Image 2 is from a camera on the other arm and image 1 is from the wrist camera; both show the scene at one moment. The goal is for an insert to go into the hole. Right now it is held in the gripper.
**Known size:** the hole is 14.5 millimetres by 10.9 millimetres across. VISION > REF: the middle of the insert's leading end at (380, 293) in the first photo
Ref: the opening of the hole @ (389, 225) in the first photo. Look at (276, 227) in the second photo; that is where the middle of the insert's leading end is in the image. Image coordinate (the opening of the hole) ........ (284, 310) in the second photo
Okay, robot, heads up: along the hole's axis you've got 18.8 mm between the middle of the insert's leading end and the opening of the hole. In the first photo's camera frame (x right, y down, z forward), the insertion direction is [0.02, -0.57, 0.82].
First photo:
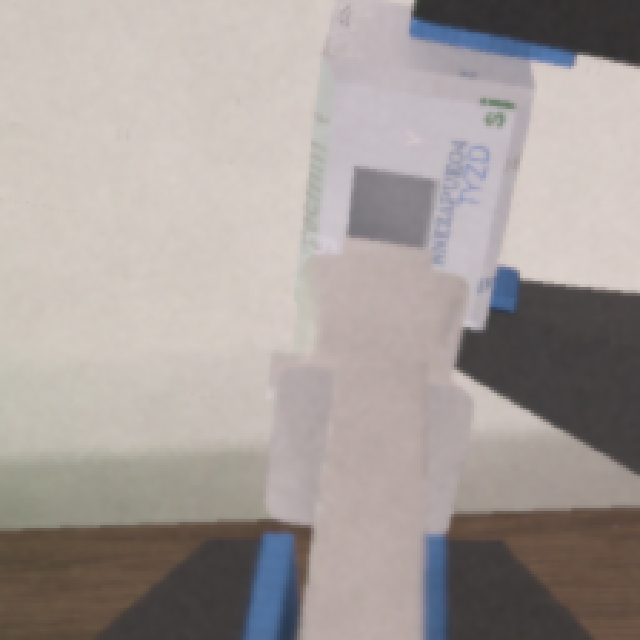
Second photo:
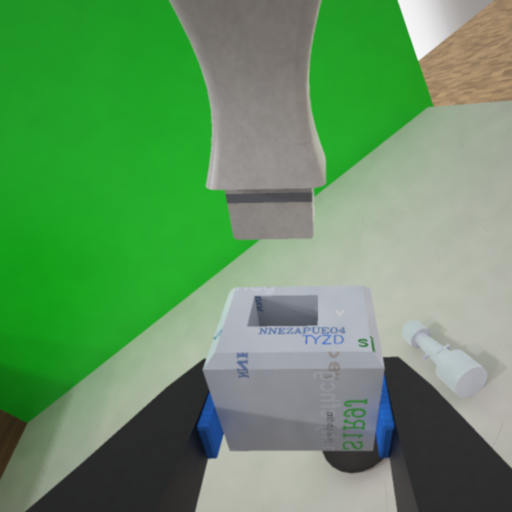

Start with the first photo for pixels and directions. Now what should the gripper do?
It's lined up and straight, so guide it straight in.
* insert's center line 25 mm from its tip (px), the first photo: (370, 415)
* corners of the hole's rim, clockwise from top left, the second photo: (254, 295), (318, 295), (317, 325), (246, 326)
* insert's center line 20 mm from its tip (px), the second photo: (263, 99)
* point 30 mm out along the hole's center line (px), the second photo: (269, 163)
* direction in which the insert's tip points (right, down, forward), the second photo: [0.02, 0.77, 0.64]
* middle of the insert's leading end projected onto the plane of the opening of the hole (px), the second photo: (285, 309)
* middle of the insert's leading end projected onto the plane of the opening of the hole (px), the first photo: (386, 224)
